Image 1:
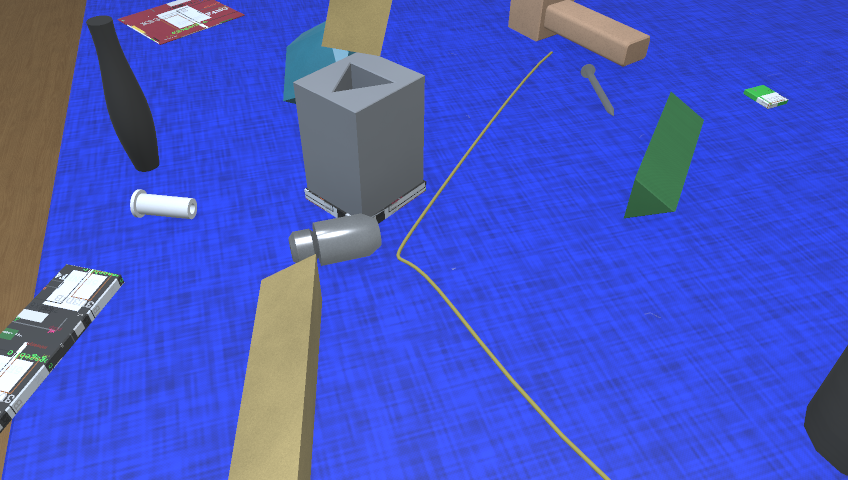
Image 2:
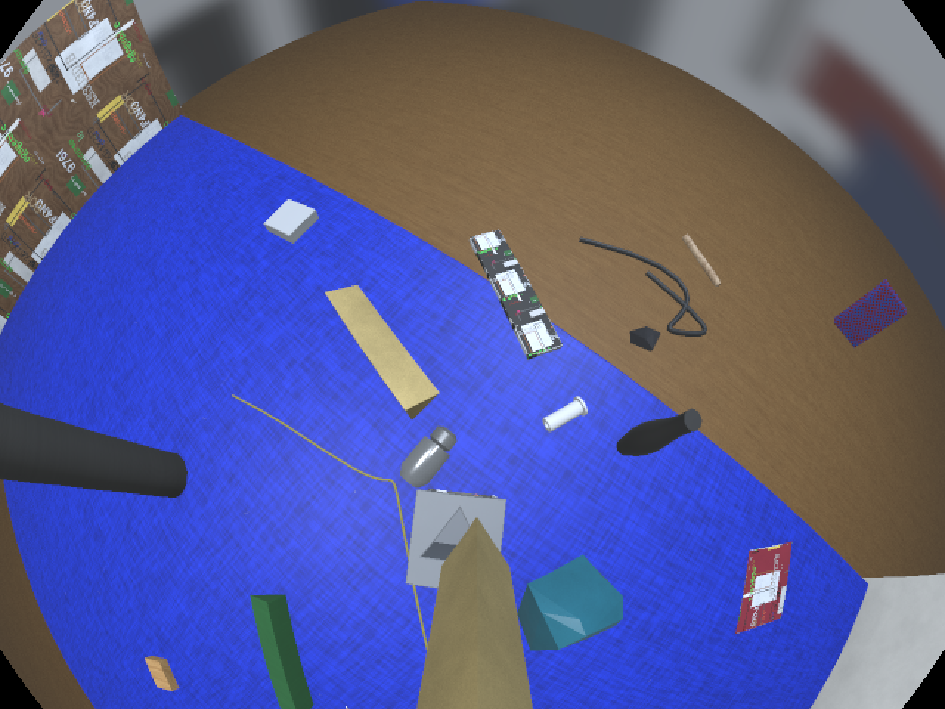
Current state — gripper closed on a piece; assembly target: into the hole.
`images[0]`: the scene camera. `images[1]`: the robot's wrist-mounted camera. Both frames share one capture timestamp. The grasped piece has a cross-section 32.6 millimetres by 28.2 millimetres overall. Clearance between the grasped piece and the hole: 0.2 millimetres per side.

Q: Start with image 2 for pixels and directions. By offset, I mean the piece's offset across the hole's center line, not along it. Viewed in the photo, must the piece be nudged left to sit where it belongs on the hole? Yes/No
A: Yes
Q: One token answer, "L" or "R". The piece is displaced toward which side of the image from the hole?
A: R
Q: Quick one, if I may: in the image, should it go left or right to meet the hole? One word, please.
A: left
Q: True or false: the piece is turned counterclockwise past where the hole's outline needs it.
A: True
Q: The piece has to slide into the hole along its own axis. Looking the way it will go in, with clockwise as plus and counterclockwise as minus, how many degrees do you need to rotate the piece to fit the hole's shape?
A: +5°
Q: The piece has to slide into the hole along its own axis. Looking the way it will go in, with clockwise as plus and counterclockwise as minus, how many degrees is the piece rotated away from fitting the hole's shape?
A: -5°
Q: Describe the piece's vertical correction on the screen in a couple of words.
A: Move it up
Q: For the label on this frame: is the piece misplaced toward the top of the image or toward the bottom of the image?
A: Bottom
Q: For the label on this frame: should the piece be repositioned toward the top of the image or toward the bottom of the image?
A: Top
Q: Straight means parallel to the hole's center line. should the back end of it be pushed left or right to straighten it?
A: right
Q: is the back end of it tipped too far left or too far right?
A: left
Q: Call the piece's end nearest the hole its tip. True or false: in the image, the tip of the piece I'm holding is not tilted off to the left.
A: True
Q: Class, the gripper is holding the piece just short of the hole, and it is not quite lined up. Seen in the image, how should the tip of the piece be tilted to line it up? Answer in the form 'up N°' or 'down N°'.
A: down 21°
